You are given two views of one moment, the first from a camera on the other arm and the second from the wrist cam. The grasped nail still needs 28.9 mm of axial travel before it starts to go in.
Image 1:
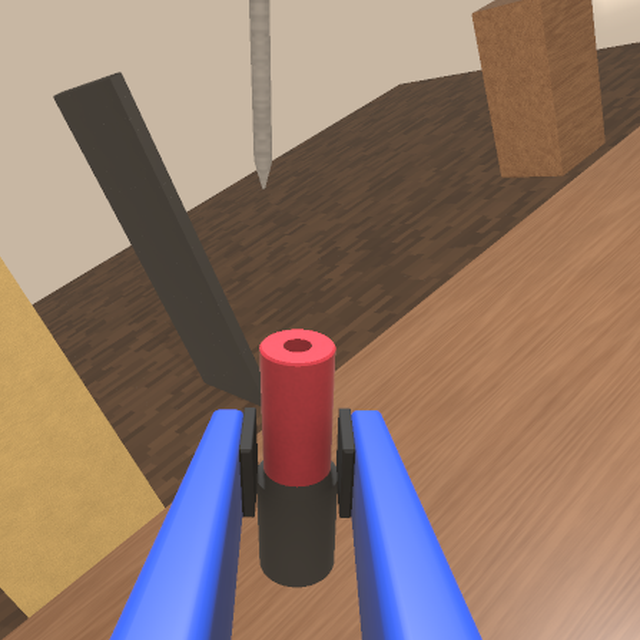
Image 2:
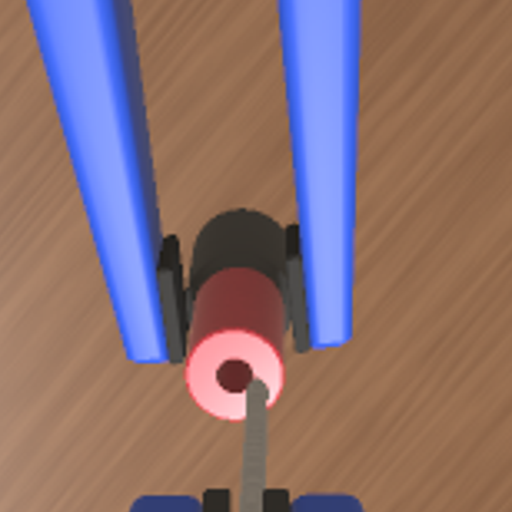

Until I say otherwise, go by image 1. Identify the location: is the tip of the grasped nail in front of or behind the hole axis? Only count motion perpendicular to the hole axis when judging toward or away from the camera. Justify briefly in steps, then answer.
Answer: Image 1: tip at (263, 188), hole at (297, 345)
Image 2: tip at (258, 378), hole at (234, 376)
Let g be the gap along the axis, d the offset away from image 1's camera, and s the offset to the right in image 1
s ≈ -4.8 mm
In image 1 it looks 20.6 mm out along the axis: 0.89 g + 0.46 d + 0.01 s = 20.6
In image 2 it looks 0.1 mm out along the axis: 0.37 g + 0.91 d + 0.18 s = 0.1
Solving: g = 28.7 mm, d = -10.6 mm
Answer: In front
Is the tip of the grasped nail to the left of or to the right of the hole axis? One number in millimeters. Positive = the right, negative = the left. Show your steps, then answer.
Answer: Tip at (263, 188), hole at (297, 345)
Gap along the axis ≈ 28.9 mm
Pushed straight in, it lands at (268, 377)
Its miss has a component of 29.3 px to the left
Scale that way ≈ 6.09 px/mm
Offset = 29.3 / 6.09 = 4.8 mm
Answer: -4.8
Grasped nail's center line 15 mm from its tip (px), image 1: (260, 59)
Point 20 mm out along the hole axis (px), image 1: (297, 229)
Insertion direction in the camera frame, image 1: [-0.01, 0.82, 0.57]
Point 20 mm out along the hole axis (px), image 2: (230, 437)
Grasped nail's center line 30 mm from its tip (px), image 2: (253, 491)
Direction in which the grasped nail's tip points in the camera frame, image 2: [-0.01, -0.46, 0.89]
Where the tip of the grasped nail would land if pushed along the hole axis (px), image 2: (261, 294)
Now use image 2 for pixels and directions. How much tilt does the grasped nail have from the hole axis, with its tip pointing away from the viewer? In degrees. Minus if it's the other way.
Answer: 1
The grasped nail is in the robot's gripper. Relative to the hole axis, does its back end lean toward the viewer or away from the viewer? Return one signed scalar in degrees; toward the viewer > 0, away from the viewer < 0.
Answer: 1
